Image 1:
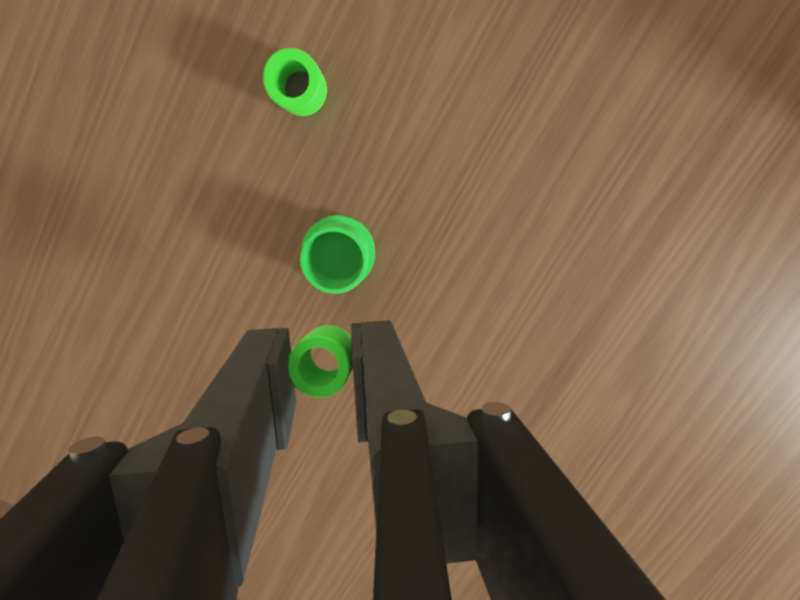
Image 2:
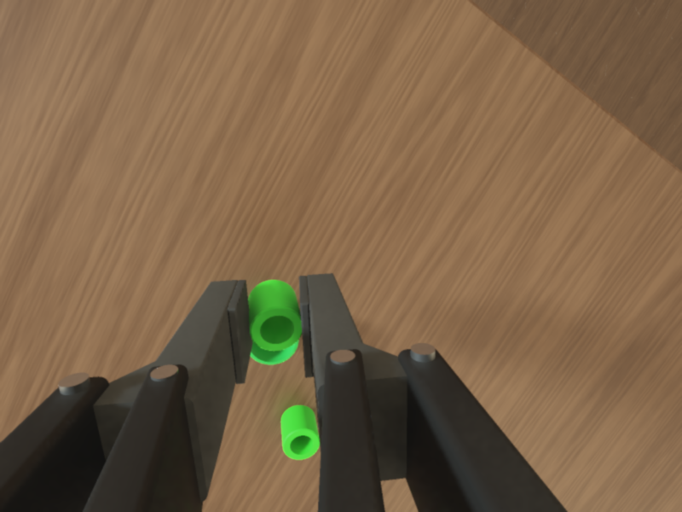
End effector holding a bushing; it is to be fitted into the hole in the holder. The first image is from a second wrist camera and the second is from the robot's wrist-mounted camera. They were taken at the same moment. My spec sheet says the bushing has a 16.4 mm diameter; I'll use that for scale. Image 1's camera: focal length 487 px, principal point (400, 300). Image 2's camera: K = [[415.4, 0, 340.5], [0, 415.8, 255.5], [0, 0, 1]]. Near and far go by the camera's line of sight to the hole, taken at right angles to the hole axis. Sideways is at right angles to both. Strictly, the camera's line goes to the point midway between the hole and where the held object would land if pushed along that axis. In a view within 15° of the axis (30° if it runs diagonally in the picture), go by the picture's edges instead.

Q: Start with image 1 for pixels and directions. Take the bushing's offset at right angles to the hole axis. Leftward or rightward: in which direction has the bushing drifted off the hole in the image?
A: Rightward
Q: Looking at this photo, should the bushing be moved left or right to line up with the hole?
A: It should be moved left.
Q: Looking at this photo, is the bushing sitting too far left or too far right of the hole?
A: It's sitting too far right.
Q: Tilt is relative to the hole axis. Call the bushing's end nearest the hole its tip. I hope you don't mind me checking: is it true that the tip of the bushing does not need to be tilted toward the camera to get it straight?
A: No
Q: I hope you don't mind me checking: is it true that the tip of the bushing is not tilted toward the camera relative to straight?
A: Yes
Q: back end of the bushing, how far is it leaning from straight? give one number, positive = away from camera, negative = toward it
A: -7°
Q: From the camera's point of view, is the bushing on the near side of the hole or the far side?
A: The far side.
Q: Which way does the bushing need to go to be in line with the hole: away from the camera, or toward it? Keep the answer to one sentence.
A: It needs to go toward the camera.
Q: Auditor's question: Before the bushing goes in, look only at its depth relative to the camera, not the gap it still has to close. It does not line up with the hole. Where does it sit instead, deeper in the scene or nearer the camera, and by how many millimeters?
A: Deeper in the scene, 23 mm
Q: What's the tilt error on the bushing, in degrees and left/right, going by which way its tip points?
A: 6° right
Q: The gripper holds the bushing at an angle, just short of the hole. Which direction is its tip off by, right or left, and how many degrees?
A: Right, 6 degrees
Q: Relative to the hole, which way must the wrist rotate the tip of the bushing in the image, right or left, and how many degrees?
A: Left, 6 degrees
